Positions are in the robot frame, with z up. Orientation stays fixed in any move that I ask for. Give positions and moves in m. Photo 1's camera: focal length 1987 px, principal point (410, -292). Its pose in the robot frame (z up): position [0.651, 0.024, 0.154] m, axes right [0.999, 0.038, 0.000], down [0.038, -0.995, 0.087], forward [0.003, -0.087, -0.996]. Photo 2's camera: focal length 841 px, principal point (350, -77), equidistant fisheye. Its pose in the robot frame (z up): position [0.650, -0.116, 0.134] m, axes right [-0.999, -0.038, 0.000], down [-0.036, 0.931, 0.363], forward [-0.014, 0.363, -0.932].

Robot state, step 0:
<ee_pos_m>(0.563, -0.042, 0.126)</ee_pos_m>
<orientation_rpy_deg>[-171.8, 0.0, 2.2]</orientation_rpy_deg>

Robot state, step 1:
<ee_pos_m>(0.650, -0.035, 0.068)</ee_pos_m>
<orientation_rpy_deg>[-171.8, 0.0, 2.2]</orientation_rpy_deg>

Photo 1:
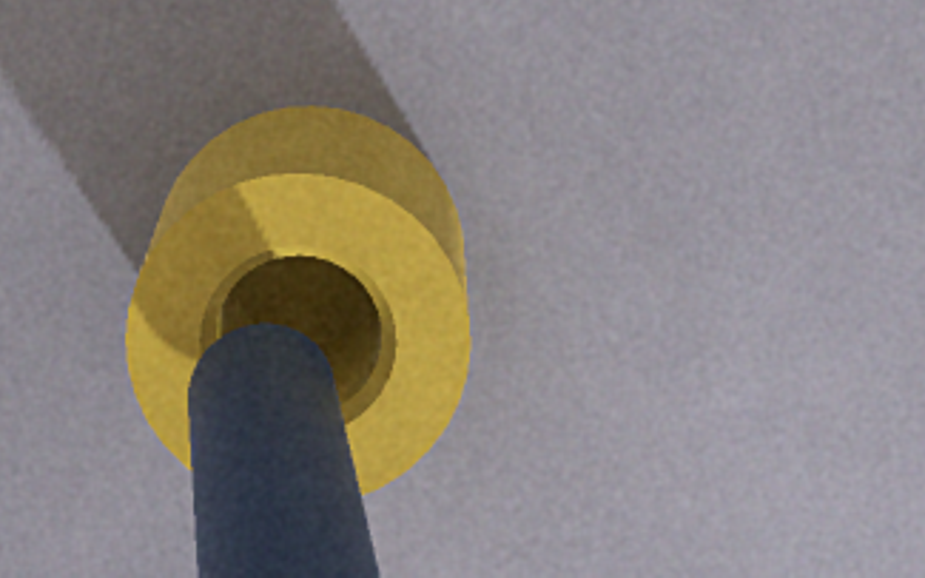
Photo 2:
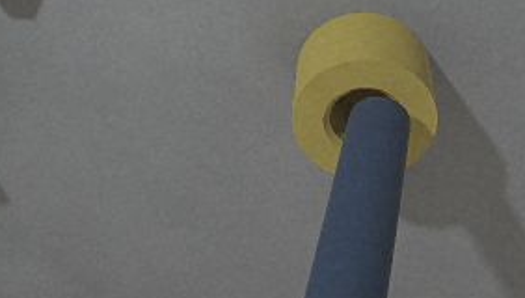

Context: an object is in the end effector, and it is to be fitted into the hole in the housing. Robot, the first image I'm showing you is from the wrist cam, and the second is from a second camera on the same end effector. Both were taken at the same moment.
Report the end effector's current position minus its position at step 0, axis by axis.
(0.087, 0.007, -0.058)

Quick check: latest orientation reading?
[-171.8, 0.0, 2.2]

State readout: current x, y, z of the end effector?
(0.650, -0.035, 0.068)

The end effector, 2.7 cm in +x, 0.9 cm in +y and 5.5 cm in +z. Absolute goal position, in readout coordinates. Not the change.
(0.677, -0.026, 0.123)

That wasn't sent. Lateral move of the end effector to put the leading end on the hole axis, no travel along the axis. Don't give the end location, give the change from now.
(0.002, 0.002, 0.000)
